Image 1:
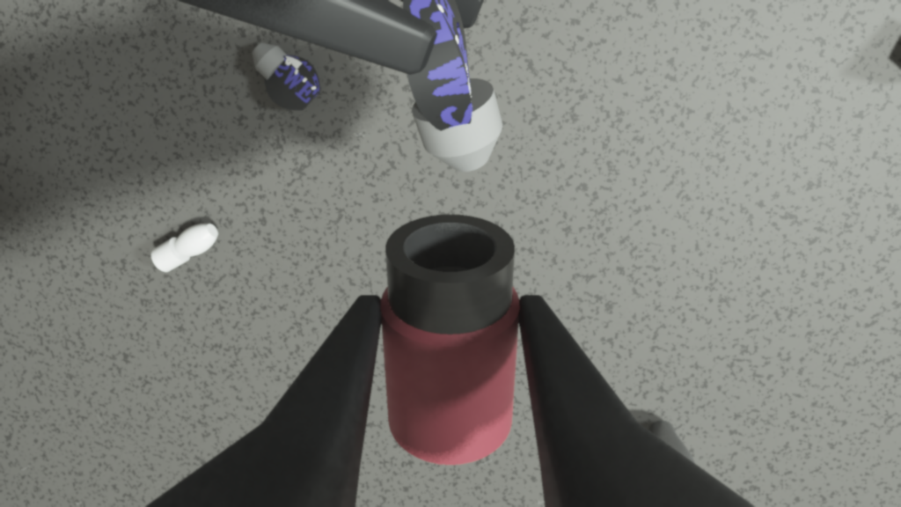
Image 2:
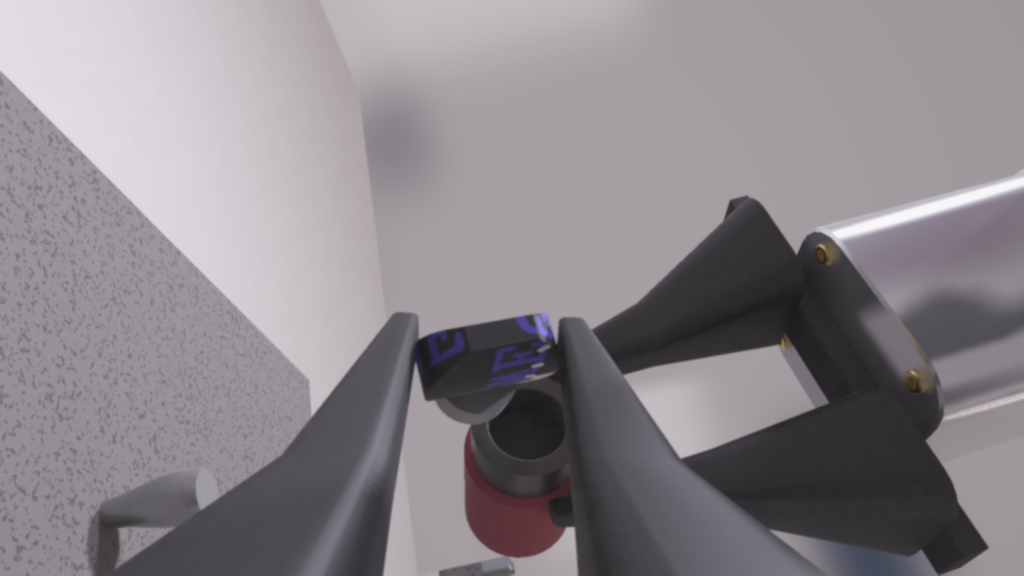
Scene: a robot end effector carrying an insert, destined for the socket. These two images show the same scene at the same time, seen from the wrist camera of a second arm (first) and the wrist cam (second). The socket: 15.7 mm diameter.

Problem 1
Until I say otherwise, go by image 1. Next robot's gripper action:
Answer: Swing the insert's back end 15.2 deg right and 6.9 deg to the far side, pivoting on its tip. Shift the insert 0.0035 m left and 0.0118 m to the near side. Then push it straight in.
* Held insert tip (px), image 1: (470, 160)
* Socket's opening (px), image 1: (450, 245)
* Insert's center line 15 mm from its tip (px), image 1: (448, 86)
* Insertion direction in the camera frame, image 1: [0.00, 0.84, 0.54]
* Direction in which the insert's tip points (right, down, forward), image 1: [0.26, 0.75, 0.61]
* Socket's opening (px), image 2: (527, 423)
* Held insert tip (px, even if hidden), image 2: (465, 394)
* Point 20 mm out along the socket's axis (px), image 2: (534, 369)
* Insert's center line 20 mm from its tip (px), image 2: (486, 359)
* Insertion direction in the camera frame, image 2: [-0.04, 0.61, 0.79]
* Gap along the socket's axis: 0.0107 m
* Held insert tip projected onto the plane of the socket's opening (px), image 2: (465, 421)
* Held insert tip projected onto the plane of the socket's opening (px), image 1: (469, 212)

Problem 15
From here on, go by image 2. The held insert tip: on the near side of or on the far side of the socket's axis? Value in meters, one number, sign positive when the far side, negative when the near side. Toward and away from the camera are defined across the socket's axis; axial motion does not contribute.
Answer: -0.0005

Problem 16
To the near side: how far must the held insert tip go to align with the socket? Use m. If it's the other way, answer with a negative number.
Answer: -0.0005
